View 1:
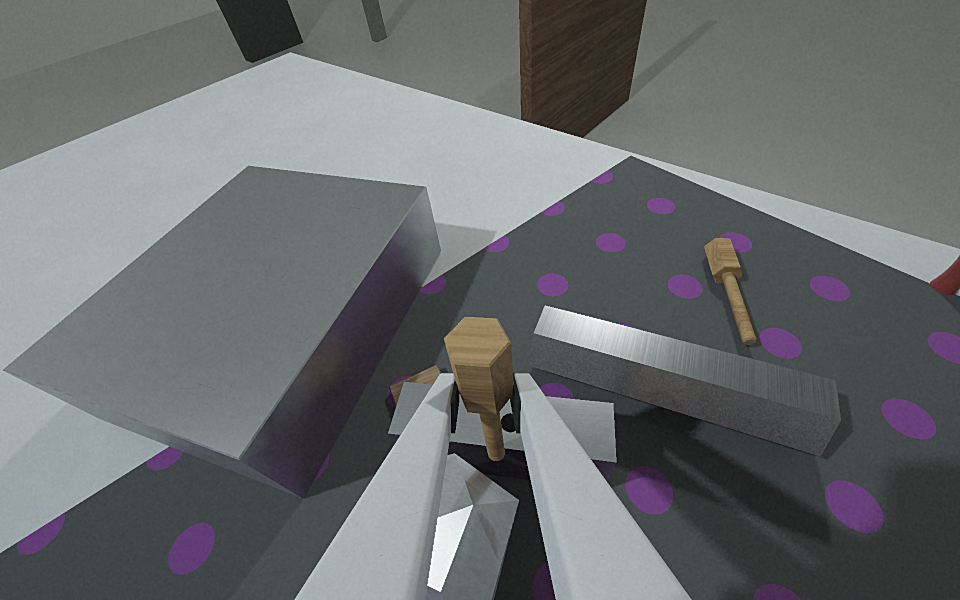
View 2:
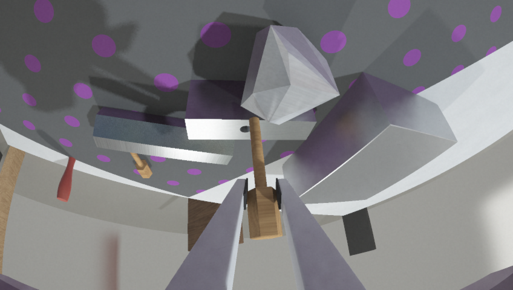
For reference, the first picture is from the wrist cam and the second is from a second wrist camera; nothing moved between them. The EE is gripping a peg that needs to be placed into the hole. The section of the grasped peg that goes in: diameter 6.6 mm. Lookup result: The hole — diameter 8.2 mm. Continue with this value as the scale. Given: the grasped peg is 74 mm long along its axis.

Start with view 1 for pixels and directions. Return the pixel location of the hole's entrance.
[510, 422]
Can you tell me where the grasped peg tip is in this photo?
[496, 453]
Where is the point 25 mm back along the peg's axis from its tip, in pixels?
[491, 425]
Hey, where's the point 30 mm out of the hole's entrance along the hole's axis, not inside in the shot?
[507, 388]
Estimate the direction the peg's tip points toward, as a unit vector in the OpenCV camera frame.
[0.10, 0.67, 0.74]
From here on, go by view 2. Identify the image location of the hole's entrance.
[245, 129]
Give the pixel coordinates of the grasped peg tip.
[253, 118]
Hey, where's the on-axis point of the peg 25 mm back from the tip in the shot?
[257, 153]
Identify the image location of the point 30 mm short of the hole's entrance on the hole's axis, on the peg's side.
[248, 168]
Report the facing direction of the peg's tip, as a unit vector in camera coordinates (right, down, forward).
[-0.10, -0.86, 0.51]
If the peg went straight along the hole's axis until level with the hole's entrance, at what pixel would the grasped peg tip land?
[253, 117]
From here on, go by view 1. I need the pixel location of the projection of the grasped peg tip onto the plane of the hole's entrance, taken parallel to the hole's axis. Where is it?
[496, 454]
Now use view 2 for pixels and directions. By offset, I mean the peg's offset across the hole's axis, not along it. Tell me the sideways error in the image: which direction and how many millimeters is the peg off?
Right, 6.2 mm
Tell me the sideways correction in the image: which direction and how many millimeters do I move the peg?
Left, 6.2 mm
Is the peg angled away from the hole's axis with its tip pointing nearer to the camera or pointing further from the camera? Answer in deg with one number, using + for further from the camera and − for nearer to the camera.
-2
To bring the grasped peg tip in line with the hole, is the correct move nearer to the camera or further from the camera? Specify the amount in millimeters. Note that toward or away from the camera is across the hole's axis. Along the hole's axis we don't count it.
12.6 mm further
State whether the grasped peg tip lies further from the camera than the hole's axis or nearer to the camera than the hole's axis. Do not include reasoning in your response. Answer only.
nearer
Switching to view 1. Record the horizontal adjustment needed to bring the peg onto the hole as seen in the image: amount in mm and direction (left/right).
7.1 mm right
